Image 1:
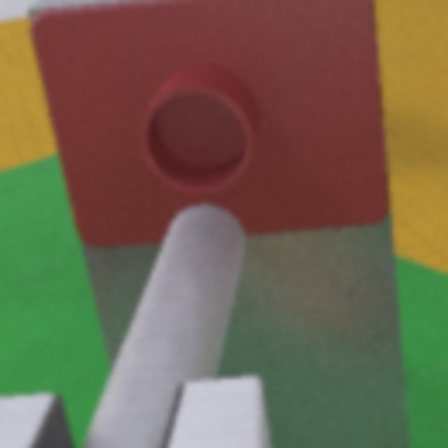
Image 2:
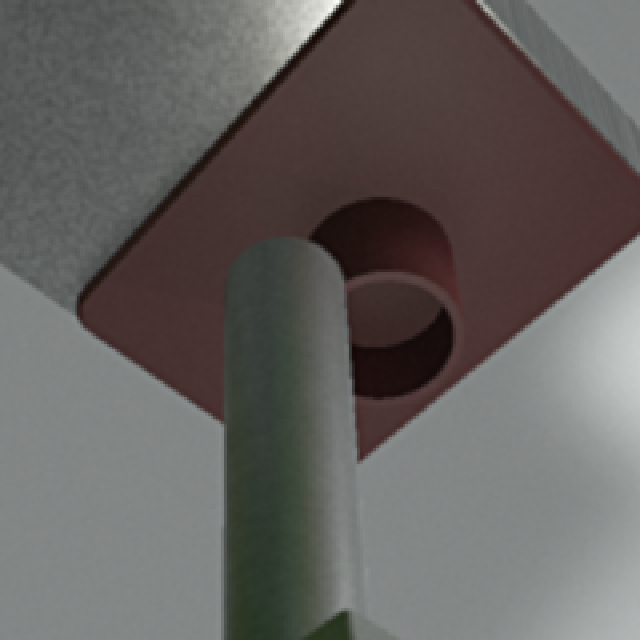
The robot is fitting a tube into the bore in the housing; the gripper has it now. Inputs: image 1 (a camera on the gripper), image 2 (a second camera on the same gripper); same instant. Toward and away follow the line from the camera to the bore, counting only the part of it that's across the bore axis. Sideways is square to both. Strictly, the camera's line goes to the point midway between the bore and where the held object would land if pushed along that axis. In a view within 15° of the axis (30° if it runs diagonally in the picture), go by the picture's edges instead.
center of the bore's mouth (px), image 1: [196, 141]
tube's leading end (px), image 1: [207, 240]
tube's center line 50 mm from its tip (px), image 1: [162, 385]
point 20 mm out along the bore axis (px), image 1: [179, 179]
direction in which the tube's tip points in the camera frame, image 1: [0.00, -0.44, 0.90]
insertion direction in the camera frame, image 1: [0.00, -0.44, 0.90]
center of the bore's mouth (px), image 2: [384, 342]
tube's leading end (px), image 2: [284, 291]
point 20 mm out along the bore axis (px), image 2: [394, 447]
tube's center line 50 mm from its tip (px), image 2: [295, 603]
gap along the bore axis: 6 mm
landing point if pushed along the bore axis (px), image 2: [283, 261]
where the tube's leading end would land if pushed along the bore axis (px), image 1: [210, 228]
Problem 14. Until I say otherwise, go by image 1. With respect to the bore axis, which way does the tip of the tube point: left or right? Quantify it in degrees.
0°
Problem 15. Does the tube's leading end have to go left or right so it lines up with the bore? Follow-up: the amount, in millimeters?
left, 8 mm
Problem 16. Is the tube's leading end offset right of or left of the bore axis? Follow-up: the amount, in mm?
right, 8 mm
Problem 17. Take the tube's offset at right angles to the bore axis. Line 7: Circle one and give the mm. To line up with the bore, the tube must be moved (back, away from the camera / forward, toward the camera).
Forward, toward the camera, 16 mm
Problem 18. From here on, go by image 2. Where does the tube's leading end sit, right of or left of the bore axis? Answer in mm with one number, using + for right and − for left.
-12
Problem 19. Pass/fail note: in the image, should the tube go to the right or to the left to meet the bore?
To the right
